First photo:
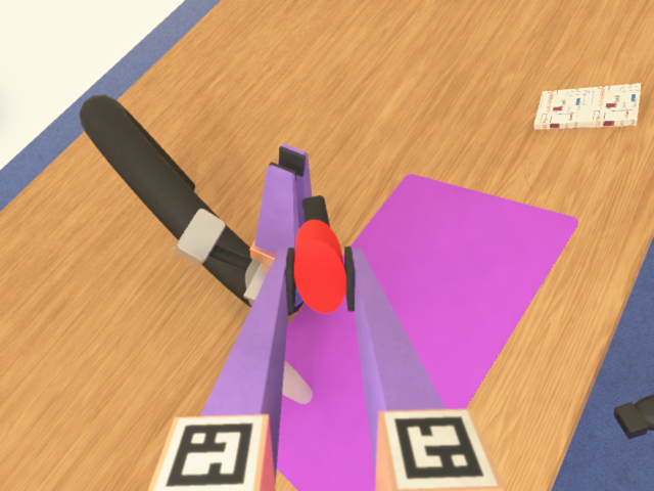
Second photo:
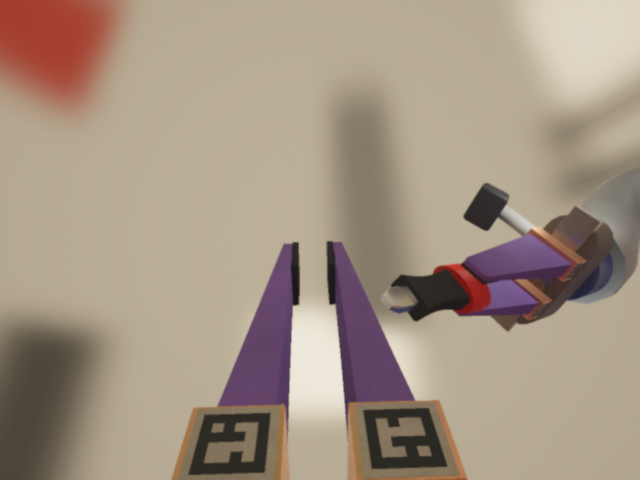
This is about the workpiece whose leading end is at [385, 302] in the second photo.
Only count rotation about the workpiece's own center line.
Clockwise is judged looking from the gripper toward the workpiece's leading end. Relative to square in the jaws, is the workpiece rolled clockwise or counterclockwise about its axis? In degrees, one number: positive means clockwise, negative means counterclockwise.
-10.0
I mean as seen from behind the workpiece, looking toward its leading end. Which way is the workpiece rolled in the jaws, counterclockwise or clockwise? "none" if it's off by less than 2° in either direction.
Counterclockwise
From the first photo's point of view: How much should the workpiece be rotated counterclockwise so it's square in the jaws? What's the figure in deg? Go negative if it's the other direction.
-10.0
